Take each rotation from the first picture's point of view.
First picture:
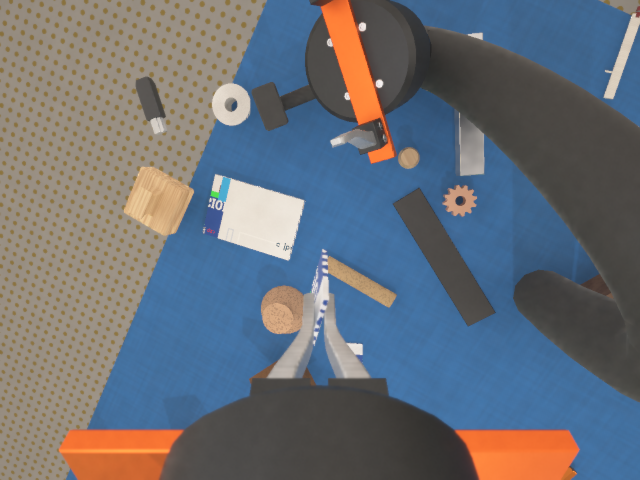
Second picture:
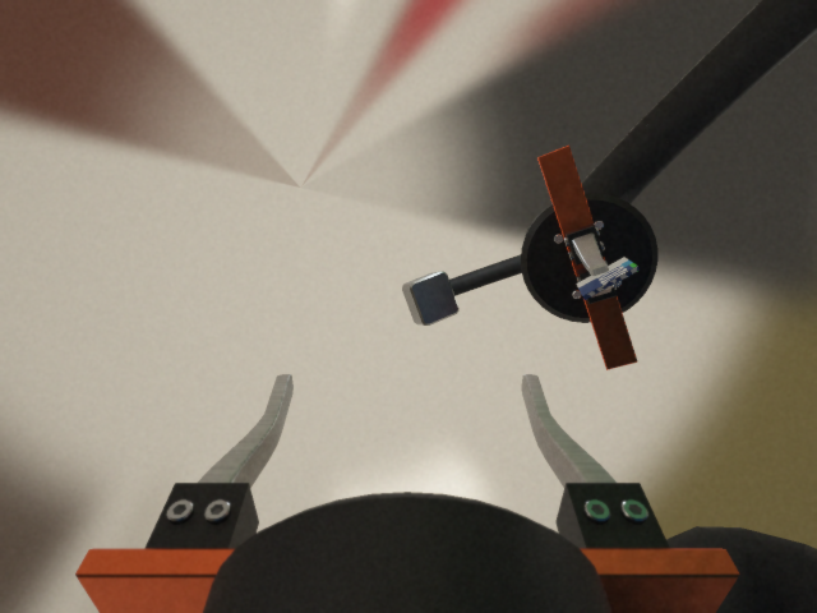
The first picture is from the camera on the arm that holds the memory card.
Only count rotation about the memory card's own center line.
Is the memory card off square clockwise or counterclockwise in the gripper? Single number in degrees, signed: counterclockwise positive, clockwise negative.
-13

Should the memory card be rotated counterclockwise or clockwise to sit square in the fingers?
Counterclockwise
